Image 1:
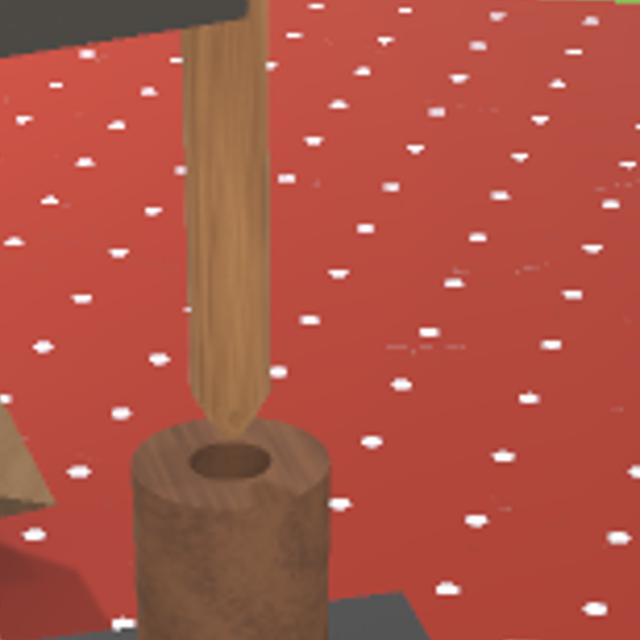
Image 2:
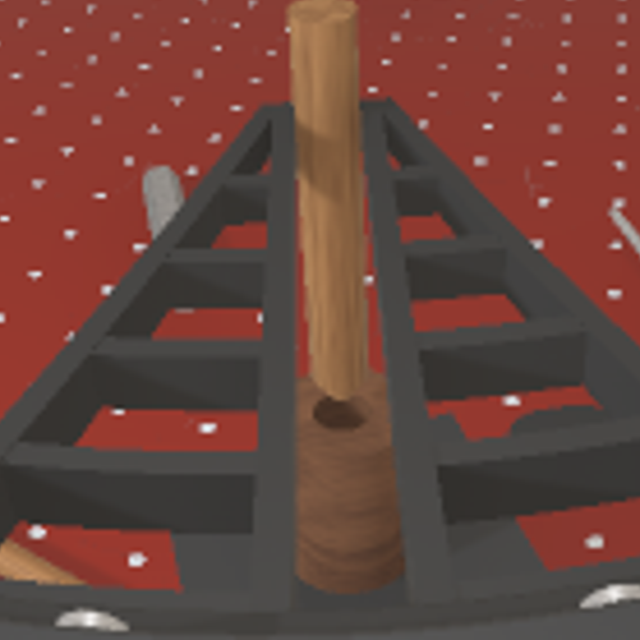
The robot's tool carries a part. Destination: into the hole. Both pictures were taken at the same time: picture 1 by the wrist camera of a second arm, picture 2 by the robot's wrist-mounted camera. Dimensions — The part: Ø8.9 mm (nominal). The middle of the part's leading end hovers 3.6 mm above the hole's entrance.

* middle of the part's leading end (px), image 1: (231, 432)
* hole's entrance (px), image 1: (230, 461)
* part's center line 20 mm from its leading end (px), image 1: (228, 266)
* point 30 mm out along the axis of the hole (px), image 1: (225, 211)
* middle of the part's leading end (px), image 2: (341, 395)
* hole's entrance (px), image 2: (342, 411)
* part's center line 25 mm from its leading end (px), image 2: (335, 280)
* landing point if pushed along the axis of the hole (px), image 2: (342, 410)
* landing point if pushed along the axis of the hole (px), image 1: (231, 461)
